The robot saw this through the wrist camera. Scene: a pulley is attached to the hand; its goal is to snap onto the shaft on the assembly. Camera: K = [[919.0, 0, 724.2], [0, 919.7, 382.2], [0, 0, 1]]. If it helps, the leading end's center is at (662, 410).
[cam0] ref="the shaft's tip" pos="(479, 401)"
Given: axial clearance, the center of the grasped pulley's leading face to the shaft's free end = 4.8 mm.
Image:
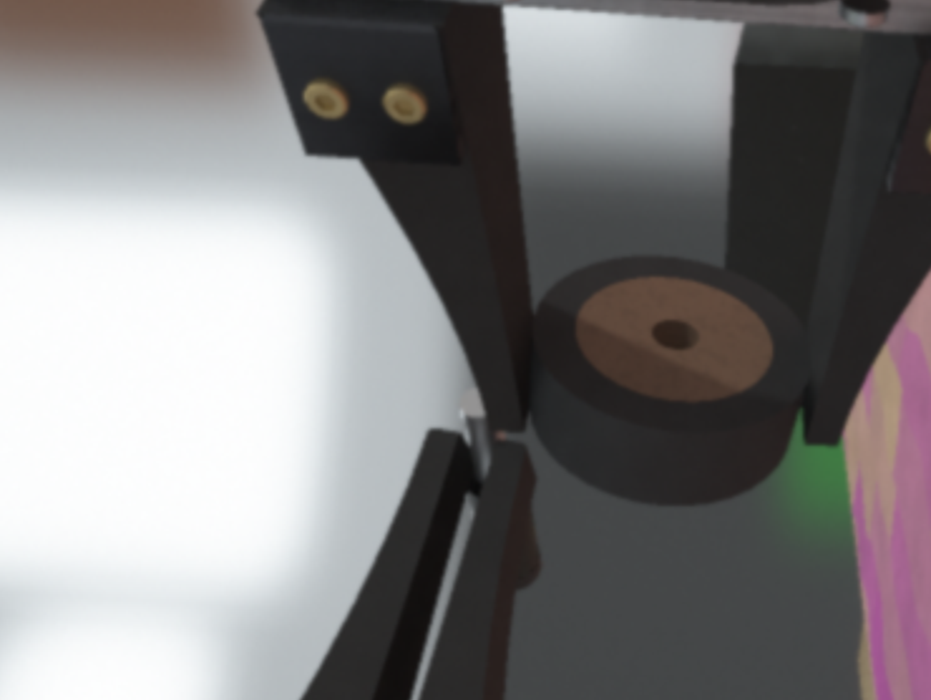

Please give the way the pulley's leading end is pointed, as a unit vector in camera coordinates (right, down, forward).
[-0.17, 0.75, 0.64]
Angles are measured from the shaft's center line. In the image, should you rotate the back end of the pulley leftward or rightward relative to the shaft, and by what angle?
Leftward, 7°
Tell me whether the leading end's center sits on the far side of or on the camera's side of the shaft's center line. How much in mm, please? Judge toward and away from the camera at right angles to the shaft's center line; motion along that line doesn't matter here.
camera's side, 9.3 mm
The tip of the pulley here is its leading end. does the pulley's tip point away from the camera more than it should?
no
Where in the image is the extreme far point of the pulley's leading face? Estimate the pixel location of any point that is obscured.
(644, 329)
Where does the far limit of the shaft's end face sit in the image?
(478, 386)
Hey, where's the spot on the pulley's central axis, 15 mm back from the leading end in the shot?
(673, 344)
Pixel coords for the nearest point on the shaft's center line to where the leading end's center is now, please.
(475, 385)
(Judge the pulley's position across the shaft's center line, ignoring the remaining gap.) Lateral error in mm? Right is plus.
32.5 mm
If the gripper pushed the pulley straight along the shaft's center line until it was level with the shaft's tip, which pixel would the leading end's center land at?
(661, 425)
